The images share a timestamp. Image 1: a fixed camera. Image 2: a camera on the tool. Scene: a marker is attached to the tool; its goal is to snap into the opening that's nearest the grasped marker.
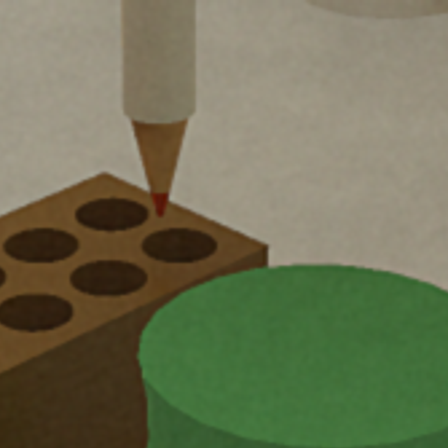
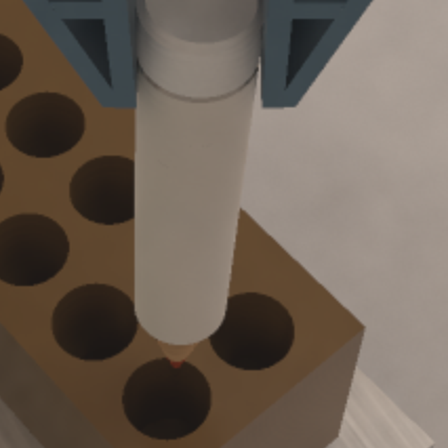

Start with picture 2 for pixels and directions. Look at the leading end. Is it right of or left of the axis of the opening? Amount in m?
0.0018 m right
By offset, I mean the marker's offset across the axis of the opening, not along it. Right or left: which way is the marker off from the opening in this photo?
It's off to the right.
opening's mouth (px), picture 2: (167, 398)
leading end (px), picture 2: (175, 364)
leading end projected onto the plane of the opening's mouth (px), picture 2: (176, 378)
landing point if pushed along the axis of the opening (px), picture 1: (160, 242)
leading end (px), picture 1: (160, 215)
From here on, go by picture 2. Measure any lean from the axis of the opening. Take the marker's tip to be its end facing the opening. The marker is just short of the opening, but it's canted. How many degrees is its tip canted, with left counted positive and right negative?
+2°
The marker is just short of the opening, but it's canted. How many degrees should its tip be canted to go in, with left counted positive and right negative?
-2°
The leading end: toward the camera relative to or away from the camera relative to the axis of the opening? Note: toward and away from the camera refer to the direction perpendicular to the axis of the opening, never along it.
away
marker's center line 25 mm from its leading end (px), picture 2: (180, 296)
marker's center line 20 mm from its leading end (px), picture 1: (159, 121)
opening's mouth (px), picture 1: (179, 245)
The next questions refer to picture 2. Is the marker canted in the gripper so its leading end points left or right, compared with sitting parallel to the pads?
left
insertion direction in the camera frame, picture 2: [-0.02, 0.48, 0.87]
